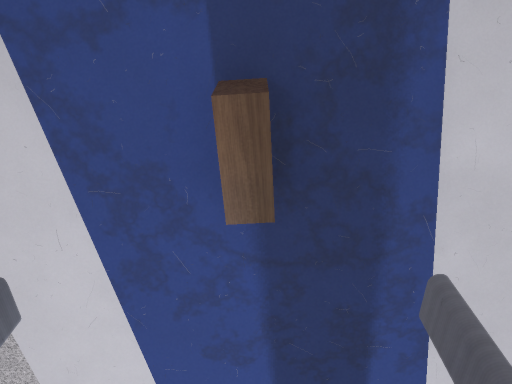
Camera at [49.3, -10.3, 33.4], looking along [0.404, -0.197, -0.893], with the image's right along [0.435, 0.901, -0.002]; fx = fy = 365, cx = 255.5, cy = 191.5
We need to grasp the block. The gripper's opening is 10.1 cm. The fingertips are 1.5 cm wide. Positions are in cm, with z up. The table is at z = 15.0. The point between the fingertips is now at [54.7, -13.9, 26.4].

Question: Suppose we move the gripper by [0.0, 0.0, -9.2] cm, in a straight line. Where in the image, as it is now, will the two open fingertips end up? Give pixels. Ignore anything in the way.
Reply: [130, 160] and [343, 158]

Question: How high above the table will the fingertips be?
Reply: 2.2 cm

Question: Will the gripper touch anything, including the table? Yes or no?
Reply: No

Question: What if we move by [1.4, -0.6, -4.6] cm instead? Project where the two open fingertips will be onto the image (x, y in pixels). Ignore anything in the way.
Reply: [100, 242] and [365, 240]

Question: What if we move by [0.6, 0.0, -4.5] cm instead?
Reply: [100, 223] and [376, 221]

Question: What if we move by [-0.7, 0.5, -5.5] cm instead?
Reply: [101, 177] and [370, 175]

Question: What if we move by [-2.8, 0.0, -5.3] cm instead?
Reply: [50, 134] and [339, 132]
